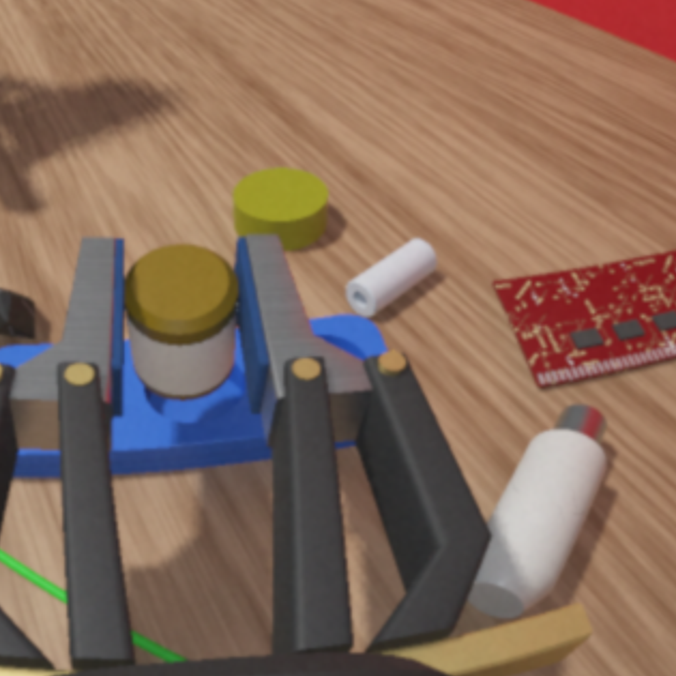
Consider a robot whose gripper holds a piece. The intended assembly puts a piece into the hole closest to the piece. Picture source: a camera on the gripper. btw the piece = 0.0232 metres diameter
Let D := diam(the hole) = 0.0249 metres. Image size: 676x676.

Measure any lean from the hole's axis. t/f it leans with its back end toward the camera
true

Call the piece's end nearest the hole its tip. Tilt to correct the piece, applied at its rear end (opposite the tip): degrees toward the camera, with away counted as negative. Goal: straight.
-11.9°

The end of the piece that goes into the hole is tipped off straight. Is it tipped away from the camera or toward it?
away

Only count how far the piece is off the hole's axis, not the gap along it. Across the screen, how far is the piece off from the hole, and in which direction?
2.0 mm to the left

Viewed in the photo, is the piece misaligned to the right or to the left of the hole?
Left

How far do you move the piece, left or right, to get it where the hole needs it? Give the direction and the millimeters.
2.0 mm right

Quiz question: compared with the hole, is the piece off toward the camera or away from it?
Toward it
